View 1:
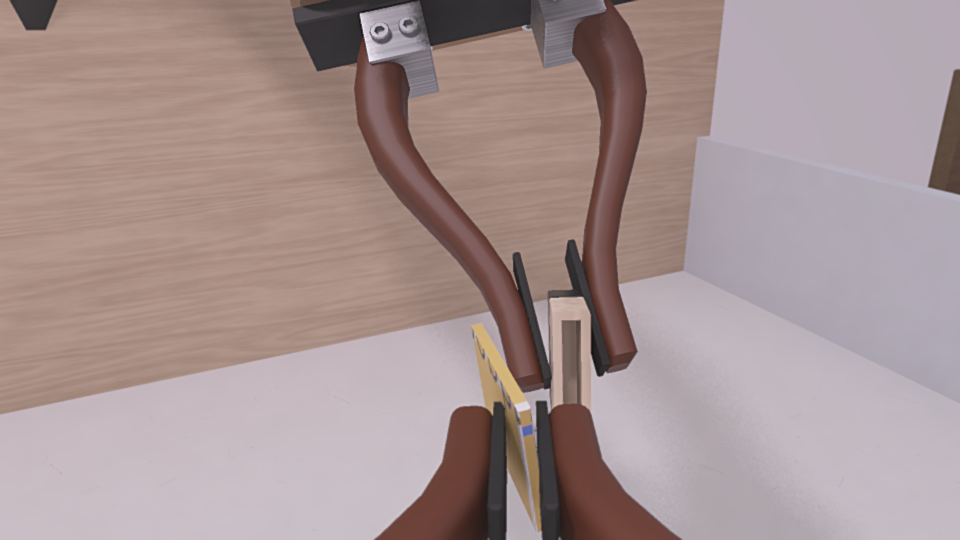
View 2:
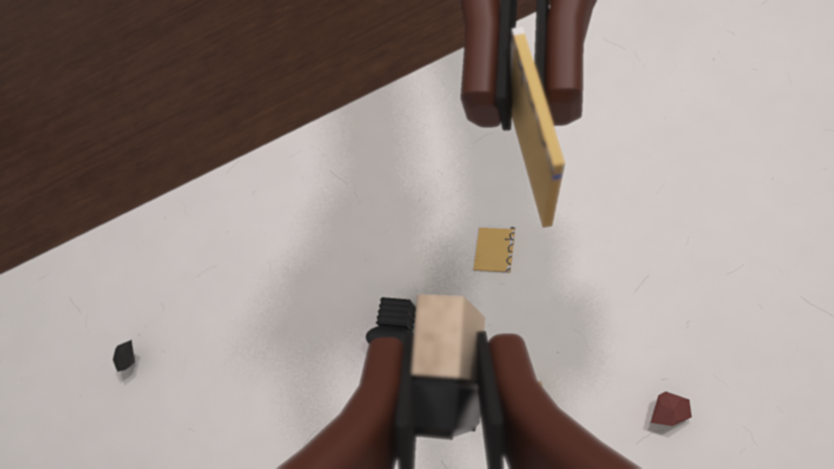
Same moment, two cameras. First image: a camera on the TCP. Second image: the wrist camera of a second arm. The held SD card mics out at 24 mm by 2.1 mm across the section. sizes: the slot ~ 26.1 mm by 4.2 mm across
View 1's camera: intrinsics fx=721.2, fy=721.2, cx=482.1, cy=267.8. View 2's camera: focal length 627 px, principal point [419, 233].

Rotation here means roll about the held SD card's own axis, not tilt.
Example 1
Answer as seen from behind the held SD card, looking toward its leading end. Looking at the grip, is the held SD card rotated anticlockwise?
Yes
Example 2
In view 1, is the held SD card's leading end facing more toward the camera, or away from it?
Away
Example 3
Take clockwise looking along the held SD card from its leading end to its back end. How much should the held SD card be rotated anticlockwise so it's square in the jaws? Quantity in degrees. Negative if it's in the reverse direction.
+6
